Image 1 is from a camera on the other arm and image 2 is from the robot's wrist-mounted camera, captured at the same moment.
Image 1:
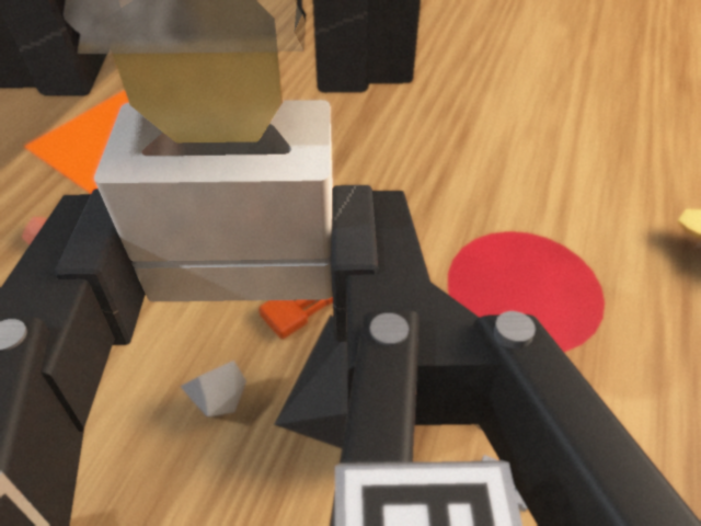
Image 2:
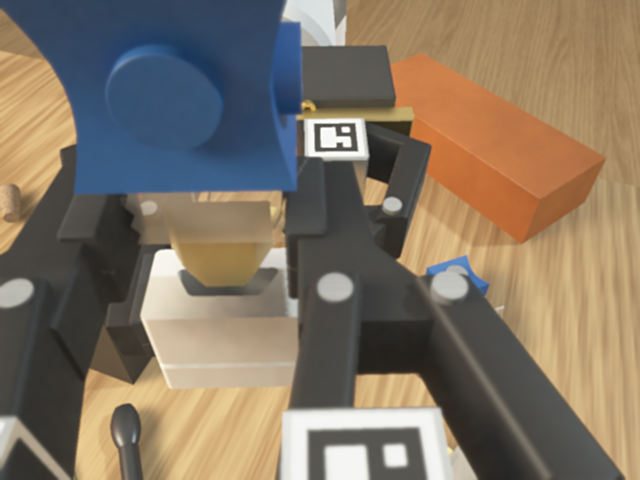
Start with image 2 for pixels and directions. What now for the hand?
It's lined up and straight, so push it straight in.
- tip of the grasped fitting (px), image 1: (218, 133)
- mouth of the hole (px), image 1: (219, 138)
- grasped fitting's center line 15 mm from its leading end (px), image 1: (197, 34)
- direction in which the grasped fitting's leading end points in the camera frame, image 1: [0.00, 0.65, 0.76]
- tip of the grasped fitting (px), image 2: (226, 279)
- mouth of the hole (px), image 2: (226, 281)
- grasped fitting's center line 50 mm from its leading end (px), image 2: (181, 42)
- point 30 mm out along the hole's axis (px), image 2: (204, 164)
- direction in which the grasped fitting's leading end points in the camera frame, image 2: [0.00, 0.70, 0.71]
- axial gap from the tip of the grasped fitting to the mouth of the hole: 1 mm
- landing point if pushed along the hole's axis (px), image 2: (226, 281)
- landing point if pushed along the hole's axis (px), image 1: (219, 138)
